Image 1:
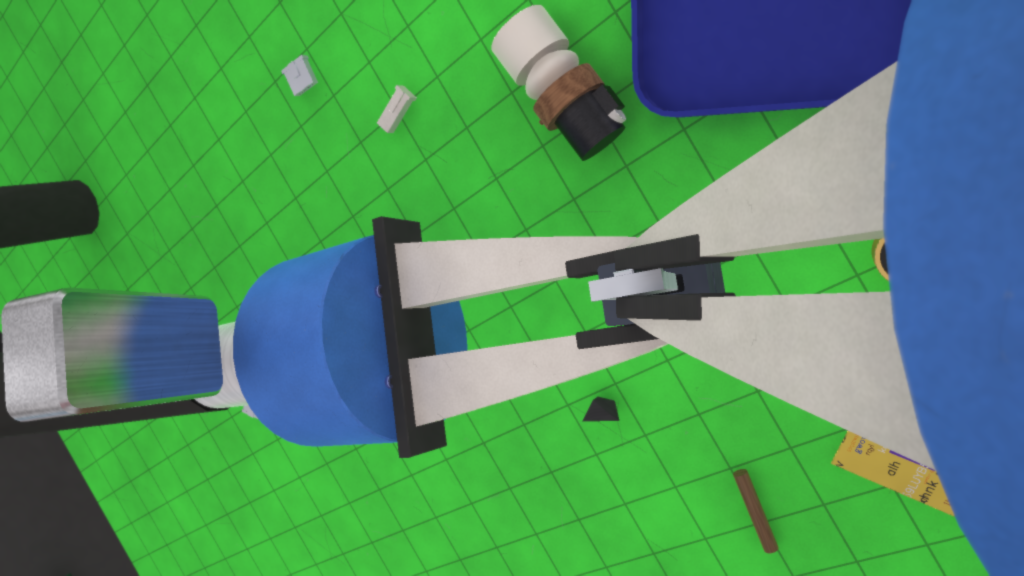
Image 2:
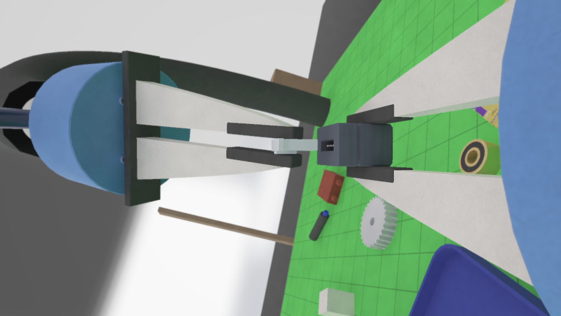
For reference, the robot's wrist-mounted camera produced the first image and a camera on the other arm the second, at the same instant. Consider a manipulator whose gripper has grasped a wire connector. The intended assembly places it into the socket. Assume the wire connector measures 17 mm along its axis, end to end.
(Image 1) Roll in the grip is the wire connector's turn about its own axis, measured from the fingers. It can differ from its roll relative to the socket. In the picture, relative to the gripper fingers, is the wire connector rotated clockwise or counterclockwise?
It's rotated counterclockwise.
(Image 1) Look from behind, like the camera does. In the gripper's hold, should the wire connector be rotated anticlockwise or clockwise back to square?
It should be rotated clockwise by 8 degrees.
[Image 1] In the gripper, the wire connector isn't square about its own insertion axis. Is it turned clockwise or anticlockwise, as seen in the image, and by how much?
anticlockwise, 8°
